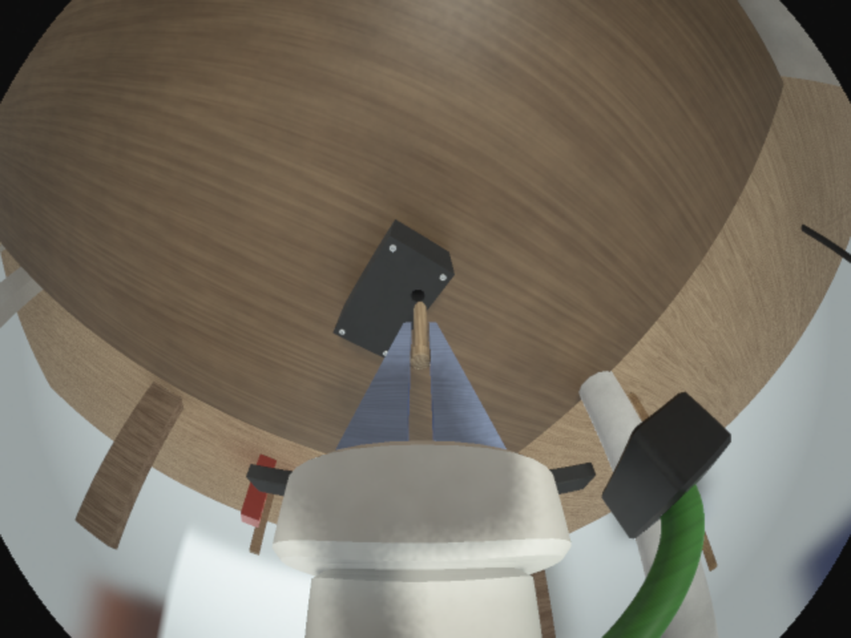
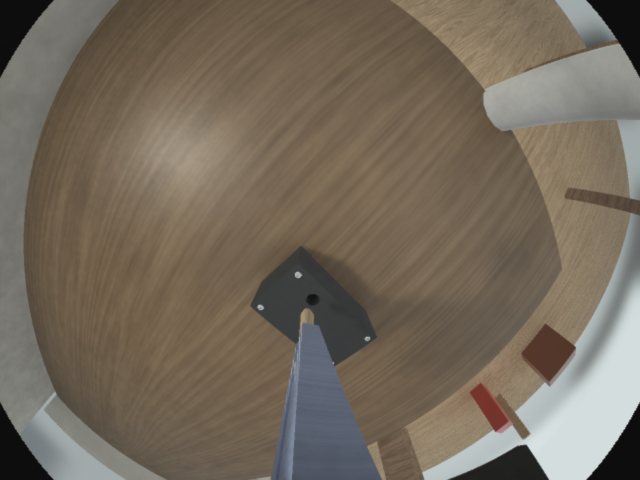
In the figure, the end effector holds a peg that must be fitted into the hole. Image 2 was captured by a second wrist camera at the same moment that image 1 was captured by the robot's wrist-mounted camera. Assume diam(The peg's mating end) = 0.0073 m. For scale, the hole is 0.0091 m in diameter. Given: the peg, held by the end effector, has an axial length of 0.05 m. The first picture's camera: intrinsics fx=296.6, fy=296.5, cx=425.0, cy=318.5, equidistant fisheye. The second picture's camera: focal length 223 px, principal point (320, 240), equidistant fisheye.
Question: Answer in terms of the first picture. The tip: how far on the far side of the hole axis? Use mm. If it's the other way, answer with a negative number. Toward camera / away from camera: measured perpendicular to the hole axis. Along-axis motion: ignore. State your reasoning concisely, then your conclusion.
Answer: The first picture: tip at (420, 304), hole at (417, 296)
The second picture: tip at (307, 311), hole at (313, 300)
Let g be the gap along the axis, d the offset away from the first picture's camera, and s the offset to the right in the first picture
s ≈ 1.5 mm
In the first picture it looks 5.2 mm out along the axis: 0.49 g + 0.87 d - 0.01 s = 5.2
In the second picture it looks -3.6 mm across the axis (right is positive): 0.96 d + 0.27 s = -3.6
Solving: g = 18.1 mm, d = -4.2 mm
Final answer: -4.2

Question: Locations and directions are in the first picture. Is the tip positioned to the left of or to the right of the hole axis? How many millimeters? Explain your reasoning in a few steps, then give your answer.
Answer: Tip at (420, 304), hole at (417, 296)
Gap along the axis ≈ 18.0 mm
Pushed straight in, it lands at (420, 290)
Its miss has a component of 2.3 px to the right
Scale that way ≈ 1.55 px/mm
Offset = 2.3 / 1.55 = 1.5 mm
Final answer: right, 1.5 mm
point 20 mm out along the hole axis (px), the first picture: (417, 312)
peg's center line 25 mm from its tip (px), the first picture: (420, 329)
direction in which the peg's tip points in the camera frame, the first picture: [-0.02, -0.55, 0.83]
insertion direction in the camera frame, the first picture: [-0.02, -0.55, 0.83]
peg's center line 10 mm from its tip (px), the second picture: (306, 321)
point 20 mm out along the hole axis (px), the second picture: (313, 316)
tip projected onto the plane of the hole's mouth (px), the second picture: (307, 296)
